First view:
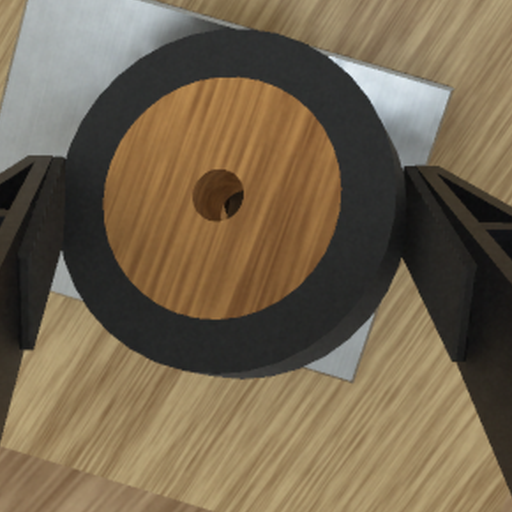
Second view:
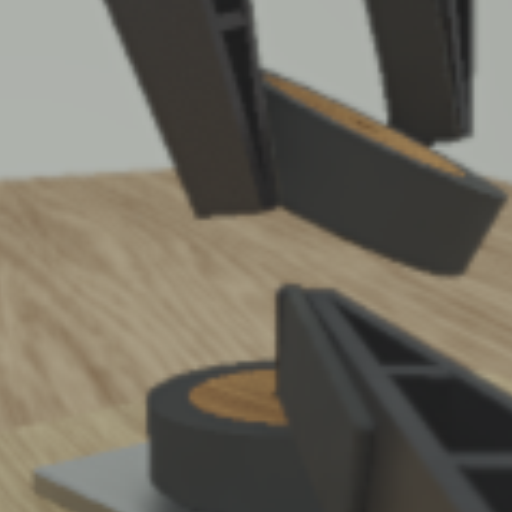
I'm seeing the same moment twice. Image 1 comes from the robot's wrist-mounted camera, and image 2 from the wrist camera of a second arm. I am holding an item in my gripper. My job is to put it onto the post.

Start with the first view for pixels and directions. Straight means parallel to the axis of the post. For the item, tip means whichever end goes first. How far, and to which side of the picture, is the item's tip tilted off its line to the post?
14° to the right
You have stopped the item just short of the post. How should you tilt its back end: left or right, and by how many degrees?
Right, 14°
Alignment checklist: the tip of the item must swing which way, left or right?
left
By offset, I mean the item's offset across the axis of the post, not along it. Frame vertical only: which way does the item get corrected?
Toward the bottom
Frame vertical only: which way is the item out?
Toward the top
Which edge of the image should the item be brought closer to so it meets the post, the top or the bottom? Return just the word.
bottom
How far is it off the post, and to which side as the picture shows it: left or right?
0.8 mm to the right
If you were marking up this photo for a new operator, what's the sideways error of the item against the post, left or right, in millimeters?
Right, 0.8 mm
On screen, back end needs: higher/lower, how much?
Lower, 24°
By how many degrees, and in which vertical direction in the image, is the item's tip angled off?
24° down
